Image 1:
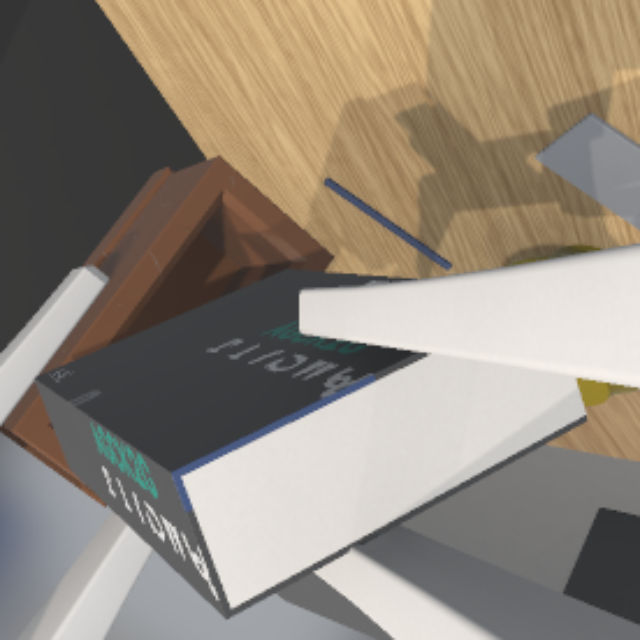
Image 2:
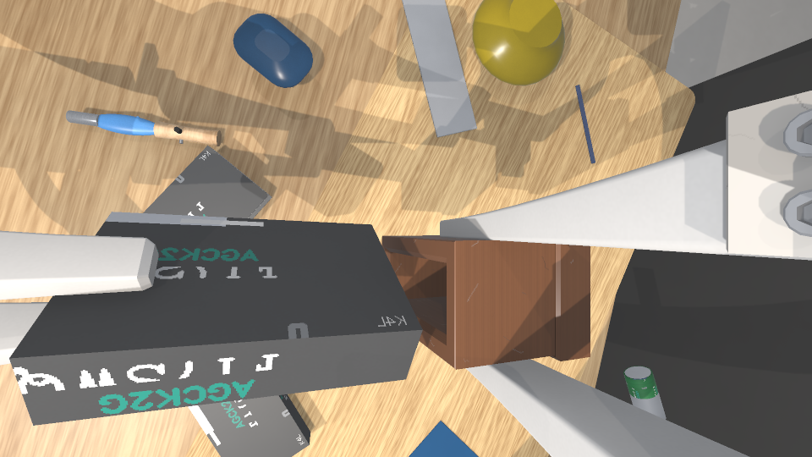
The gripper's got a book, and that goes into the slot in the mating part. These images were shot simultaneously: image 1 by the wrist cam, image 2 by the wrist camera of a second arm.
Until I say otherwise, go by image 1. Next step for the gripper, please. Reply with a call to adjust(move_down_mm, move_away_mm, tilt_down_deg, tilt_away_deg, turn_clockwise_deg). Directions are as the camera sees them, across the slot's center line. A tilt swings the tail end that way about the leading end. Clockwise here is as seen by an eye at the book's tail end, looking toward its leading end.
adjust(-5.8, 3.5, -4, -1, -30)

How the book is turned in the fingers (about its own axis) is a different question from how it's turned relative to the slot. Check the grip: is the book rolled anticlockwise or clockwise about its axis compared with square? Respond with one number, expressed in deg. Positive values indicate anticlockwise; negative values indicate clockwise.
22.2

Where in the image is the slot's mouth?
(184, 338)

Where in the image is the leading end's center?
(182, 365)

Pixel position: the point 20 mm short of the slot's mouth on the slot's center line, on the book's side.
(216, 341)

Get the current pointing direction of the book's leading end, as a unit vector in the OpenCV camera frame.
[-0.37, -0.04, 0.93]

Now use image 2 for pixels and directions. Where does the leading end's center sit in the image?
(386, 290)

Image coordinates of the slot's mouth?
(409, 285)

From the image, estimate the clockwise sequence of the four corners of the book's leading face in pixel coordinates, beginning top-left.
(371, 224), (422, 329), (406, 379), (363, 265)

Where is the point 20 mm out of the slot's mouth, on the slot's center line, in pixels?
(357, 288)

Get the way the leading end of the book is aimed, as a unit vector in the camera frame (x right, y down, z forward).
[0.92, 0.04, 0.39]

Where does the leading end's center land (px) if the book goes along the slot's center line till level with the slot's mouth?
(415, 288)

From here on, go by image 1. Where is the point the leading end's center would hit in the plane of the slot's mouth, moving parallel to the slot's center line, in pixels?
(166, 362)
